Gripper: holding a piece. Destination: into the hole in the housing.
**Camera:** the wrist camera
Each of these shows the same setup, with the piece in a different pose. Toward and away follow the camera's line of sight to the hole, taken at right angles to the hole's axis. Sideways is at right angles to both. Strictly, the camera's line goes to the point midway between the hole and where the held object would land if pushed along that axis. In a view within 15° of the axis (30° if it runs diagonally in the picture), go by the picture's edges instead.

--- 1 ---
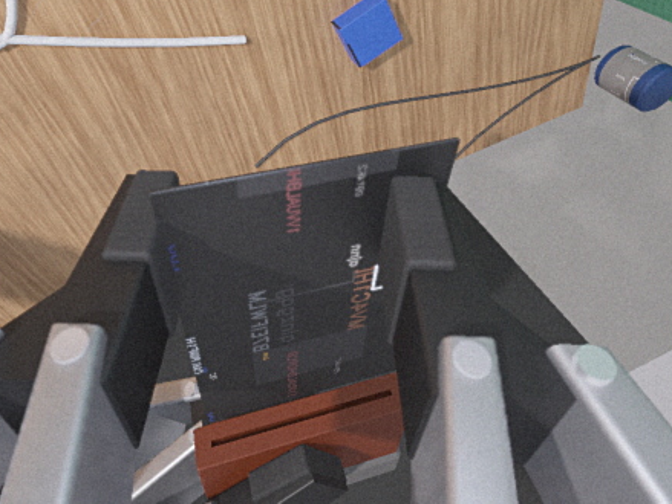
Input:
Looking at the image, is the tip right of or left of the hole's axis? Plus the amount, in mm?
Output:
left, 0.2 mm
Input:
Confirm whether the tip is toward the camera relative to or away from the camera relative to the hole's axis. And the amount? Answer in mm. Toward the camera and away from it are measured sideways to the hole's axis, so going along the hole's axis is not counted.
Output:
away, 0.4 mm
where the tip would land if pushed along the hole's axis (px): (304, 415)
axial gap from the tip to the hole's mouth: 14.1 mm

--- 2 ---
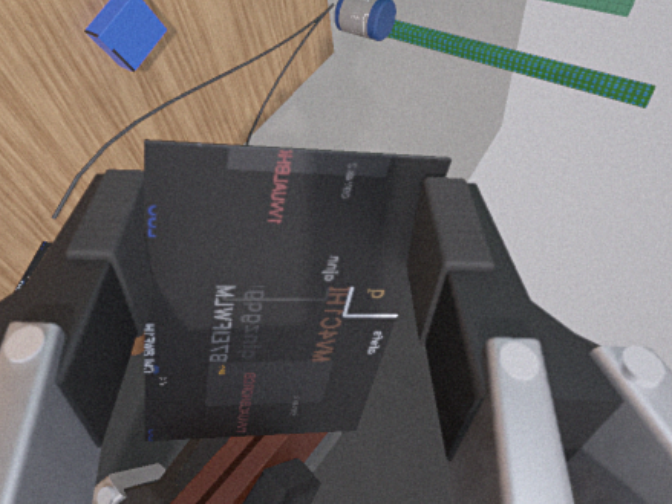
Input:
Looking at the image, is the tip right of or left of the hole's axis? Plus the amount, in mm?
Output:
right, 0.1 mm
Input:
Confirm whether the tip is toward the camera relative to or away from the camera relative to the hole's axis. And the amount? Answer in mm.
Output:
toward, 0.1 mm
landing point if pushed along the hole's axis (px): (255, 441)
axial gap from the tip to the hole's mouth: 4.5 mm

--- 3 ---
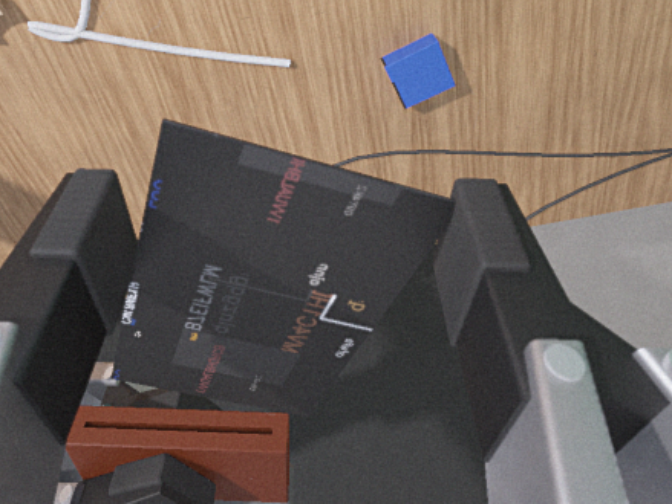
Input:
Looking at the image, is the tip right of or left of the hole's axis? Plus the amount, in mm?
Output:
right, 10.7 mm
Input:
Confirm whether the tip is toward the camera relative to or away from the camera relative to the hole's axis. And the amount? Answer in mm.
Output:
toward, 5.0 mm
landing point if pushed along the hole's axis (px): (218, 430)
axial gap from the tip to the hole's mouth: 18.3 mm

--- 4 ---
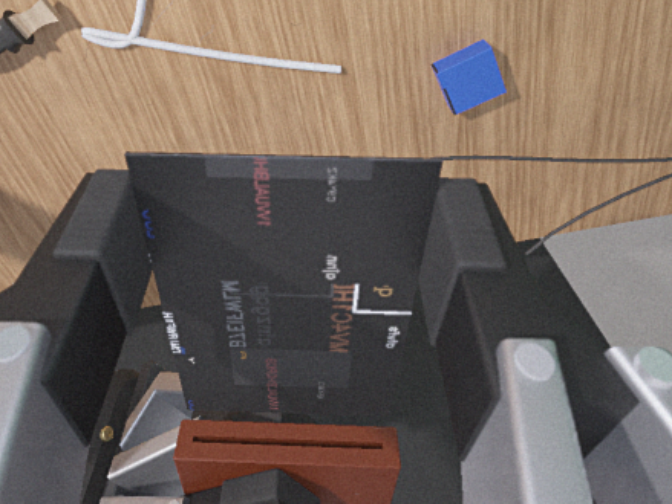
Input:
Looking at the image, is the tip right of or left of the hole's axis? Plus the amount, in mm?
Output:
right, 0.1 mm
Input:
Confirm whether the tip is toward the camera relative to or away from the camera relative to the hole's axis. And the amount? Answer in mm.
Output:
0.0 mm
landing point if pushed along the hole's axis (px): (288, 442)
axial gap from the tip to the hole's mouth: 17.5 mm

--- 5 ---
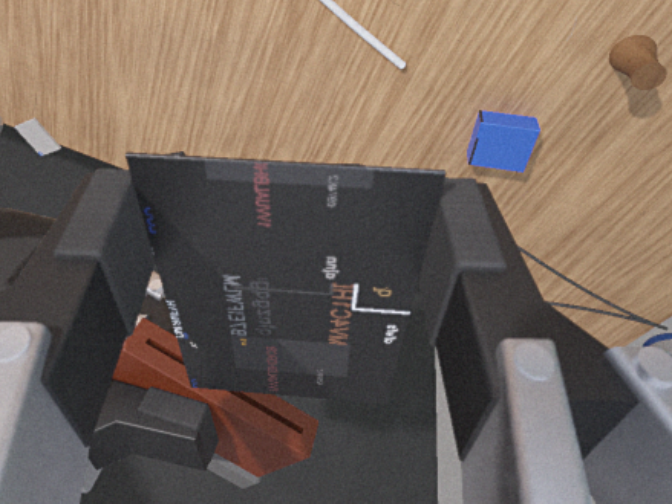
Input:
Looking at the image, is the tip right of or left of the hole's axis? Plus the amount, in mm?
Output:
right, 11.5 mm
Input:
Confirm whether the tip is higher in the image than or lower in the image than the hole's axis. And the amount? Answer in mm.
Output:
lower, 4.9 mm
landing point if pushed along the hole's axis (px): (260, 410)
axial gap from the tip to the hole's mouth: 17.5 mm

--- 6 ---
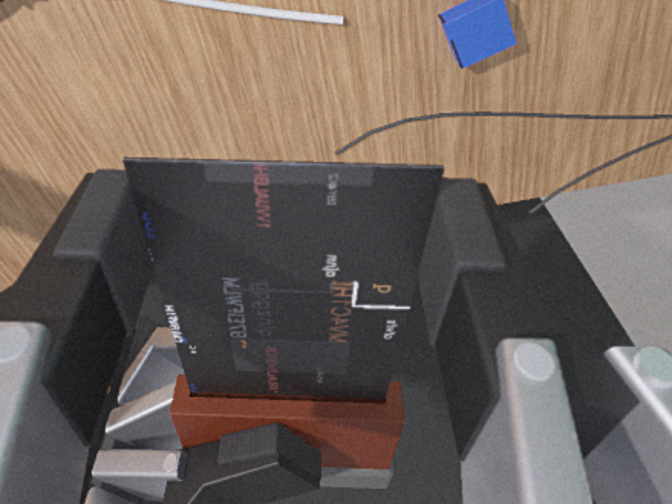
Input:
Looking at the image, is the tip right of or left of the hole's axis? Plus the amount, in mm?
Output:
0.0 mm
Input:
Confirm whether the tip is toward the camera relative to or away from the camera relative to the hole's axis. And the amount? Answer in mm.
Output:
0.0 mm
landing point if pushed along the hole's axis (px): (287, 397)
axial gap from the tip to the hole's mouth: 1.6 mm

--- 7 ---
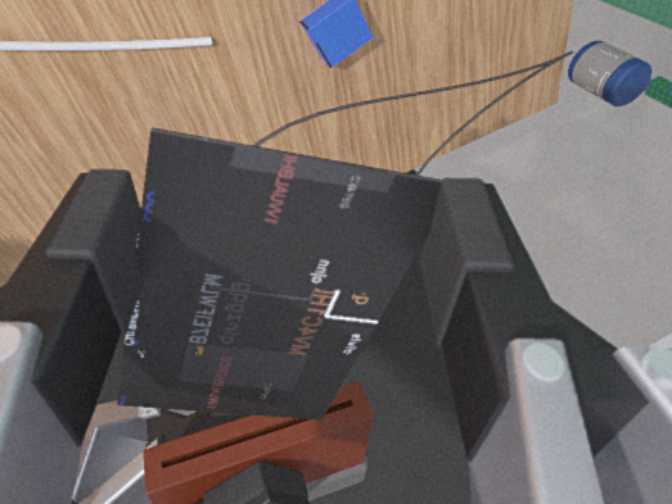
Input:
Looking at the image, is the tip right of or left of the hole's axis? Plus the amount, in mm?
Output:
left, 9.2 mm
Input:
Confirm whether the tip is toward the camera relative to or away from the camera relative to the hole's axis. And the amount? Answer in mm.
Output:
away, 2.3 mm
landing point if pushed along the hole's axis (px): (227, 432)
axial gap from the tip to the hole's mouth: 13.1 mm

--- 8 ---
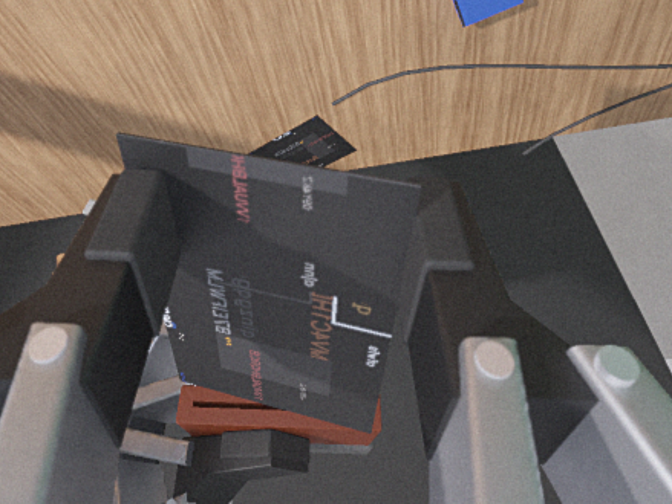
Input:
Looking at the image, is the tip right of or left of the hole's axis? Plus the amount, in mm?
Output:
left, 1.0 mm
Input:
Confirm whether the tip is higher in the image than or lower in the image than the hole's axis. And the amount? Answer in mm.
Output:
lower, 3.7 mm
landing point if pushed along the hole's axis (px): (275, 420)
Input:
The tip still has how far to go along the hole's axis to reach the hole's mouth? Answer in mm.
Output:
Can't tell exactly when looking along the axis: about 11 to 30 mm. A side view would settle it.
